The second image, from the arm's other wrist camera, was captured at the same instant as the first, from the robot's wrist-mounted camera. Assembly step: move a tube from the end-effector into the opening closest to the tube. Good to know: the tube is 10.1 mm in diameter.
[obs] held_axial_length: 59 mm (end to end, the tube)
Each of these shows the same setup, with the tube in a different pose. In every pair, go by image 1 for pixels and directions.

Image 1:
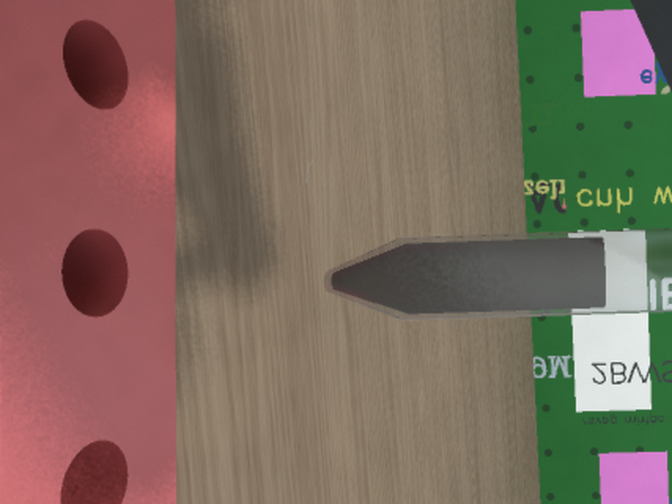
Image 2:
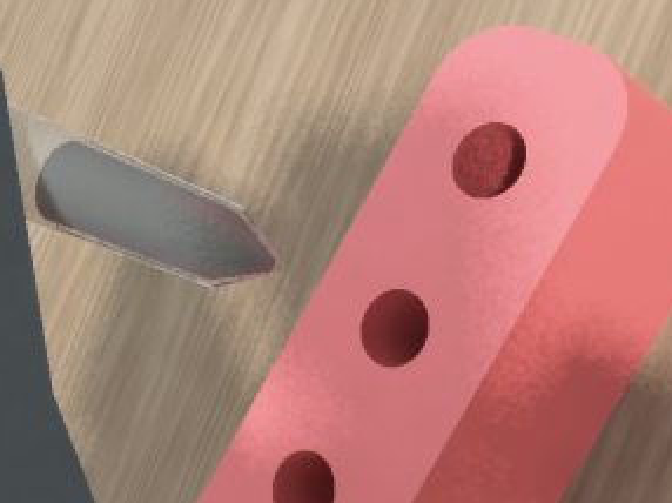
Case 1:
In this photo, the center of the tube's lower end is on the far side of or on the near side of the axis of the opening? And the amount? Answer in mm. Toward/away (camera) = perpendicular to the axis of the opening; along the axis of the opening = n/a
Near side, 2 mm
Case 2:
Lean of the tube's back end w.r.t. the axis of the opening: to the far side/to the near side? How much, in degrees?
0°

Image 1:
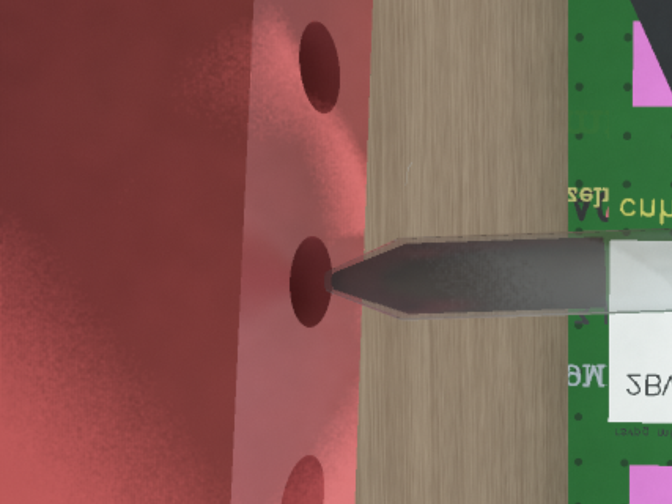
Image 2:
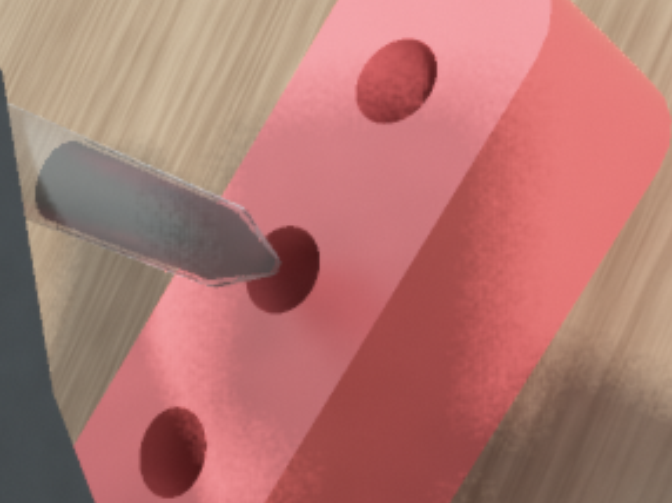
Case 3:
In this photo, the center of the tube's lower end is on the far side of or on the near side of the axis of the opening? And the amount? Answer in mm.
0 mm
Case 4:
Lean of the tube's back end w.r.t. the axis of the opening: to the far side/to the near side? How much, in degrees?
Far side, 1°

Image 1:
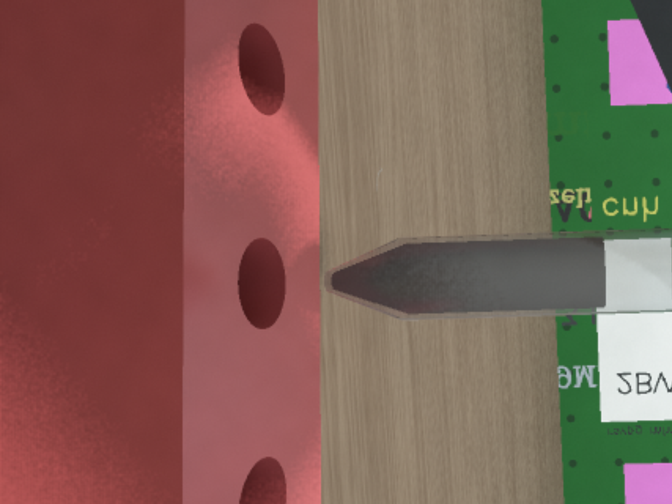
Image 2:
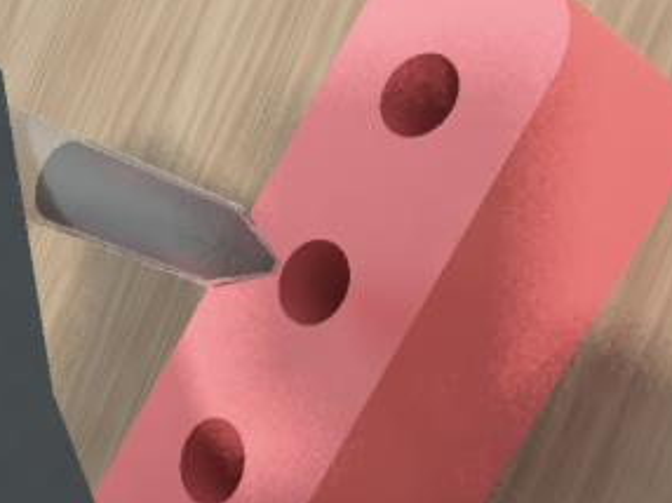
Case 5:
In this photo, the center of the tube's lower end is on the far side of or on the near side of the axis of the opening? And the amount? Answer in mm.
0 mm
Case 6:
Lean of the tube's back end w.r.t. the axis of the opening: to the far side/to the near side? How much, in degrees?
0°

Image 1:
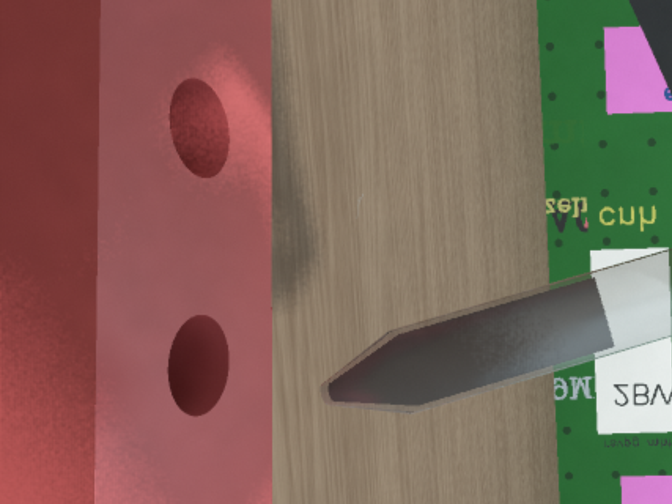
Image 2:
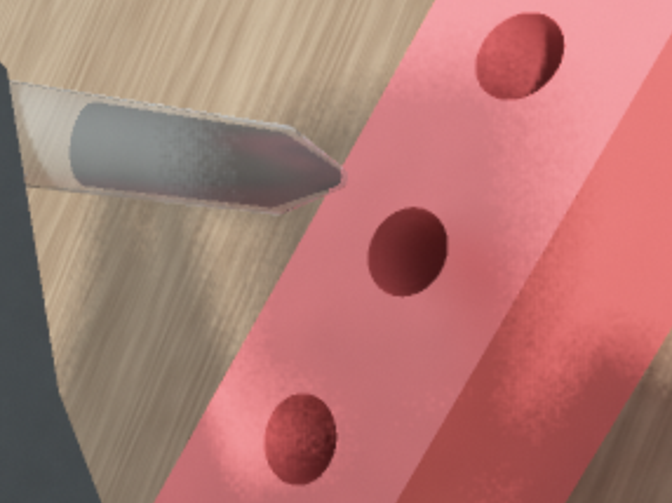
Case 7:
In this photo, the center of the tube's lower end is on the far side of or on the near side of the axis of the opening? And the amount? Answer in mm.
Far side, 4 mm
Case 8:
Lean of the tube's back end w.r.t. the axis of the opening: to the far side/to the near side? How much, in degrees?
Far side, 3°
